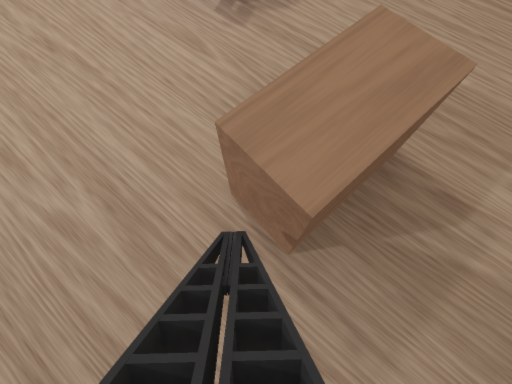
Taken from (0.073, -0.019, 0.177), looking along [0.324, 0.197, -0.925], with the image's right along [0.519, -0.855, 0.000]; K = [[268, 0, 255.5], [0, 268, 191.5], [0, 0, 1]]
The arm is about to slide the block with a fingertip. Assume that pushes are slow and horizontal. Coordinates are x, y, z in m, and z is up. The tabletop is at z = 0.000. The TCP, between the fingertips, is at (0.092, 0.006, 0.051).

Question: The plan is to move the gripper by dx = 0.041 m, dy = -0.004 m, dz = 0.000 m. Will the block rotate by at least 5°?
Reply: No.

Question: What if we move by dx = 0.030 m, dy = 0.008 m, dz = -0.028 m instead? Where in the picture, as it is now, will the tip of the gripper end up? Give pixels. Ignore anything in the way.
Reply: (252, 198)

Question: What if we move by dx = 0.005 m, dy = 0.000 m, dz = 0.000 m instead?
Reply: (239, 227)

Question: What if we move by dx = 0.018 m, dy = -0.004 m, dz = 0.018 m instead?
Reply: (260, 194)

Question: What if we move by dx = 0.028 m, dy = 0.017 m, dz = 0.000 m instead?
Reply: (235, 173)

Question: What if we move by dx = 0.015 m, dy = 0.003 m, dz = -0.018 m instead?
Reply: (246, 217)

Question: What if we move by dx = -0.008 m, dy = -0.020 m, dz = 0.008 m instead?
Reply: (261, 271)

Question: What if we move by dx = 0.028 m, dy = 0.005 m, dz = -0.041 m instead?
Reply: (255, 210)

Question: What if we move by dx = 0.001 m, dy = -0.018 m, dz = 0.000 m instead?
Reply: (267, 253)
